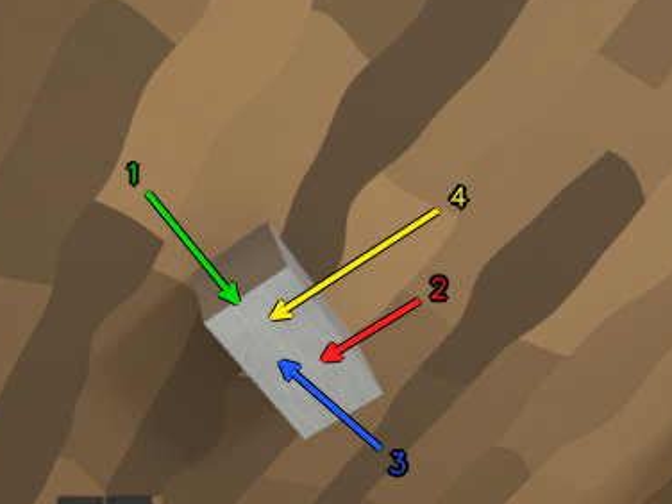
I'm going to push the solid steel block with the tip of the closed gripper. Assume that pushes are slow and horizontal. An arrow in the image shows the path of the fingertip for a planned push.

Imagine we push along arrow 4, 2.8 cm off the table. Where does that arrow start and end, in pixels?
From [436, 211] to [273, 316]

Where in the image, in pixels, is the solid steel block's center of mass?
[286, 331]

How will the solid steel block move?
It slides, and turns counterclockwise by about 30° (seen from above).
